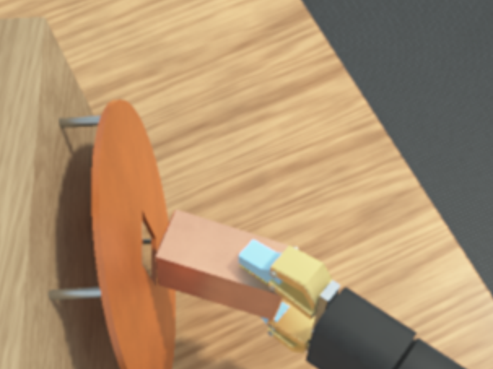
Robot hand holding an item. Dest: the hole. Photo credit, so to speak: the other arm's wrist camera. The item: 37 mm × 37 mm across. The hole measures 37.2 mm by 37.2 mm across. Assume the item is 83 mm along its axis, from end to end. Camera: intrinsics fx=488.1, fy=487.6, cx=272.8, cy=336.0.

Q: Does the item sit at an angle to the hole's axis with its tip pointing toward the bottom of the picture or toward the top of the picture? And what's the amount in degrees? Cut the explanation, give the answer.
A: Up, 21°

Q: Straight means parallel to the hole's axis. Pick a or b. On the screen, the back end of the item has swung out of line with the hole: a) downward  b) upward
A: a

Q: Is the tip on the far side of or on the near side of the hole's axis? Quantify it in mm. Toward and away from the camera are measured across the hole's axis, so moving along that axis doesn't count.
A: Hard to tell from this view: somewhere between 9 mm to the near side and 12 mm to the far side. I'd look again from closer, or from another side.

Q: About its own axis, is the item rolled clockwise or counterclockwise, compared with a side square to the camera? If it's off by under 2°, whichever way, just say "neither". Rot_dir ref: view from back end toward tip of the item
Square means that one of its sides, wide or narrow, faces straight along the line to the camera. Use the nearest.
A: Clockwise
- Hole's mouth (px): (149, 250)
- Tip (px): (165, 248)
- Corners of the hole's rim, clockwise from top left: (142, 210), (156, 237), (156, 287), (142, 264)
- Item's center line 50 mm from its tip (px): (238, 271)
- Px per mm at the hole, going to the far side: 0.3
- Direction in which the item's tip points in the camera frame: [-0.95, -0.29, -0.05]
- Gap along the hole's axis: 11 mm
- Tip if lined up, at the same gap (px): (166, 249)
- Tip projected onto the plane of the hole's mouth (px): (149, 249)
